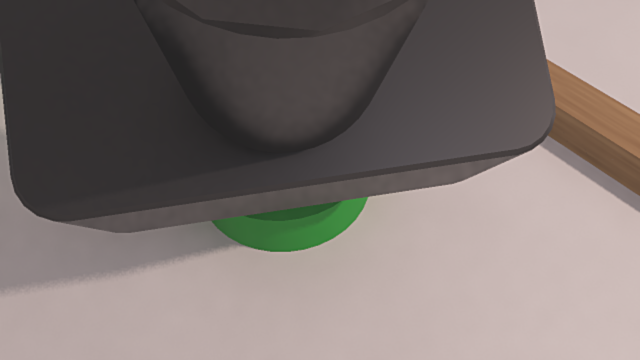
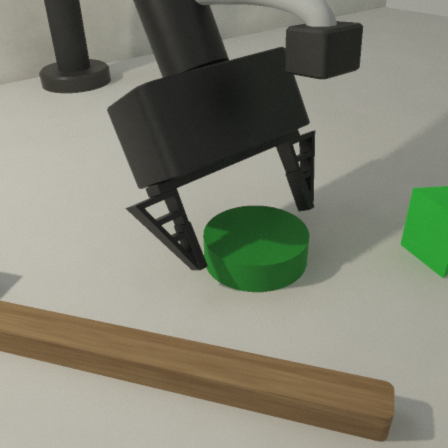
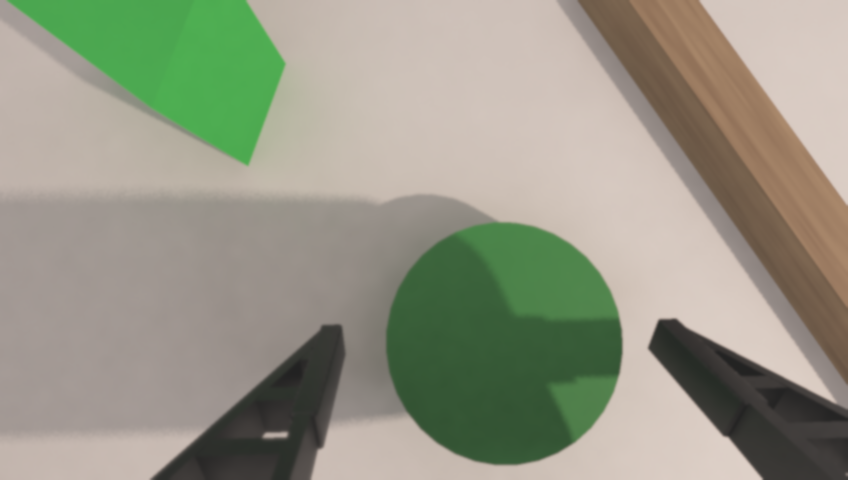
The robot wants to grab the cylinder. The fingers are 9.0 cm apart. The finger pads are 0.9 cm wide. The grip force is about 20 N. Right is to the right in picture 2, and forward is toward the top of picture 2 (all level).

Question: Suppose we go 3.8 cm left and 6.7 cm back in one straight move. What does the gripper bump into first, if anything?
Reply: The cylinder
